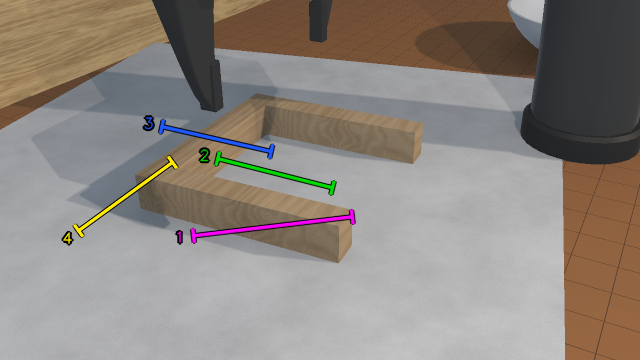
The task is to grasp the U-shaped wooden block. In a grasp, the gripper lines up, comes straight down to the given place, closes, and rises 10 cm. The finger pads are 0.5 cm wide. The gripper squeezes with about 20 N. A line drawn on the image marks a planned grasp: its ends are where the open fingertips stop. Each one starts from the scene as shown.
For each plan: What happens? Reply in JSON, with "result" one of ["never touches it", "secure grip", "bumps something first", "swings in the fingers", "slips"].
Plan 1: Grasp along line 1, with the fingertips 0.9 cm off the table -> {"result": "swings in the fingers"}
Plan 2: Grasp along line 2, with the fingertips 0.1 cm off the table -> {"result": "bumps something first"}
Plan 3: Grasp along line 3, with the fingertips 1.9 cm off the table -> {"result": "secure grip"}
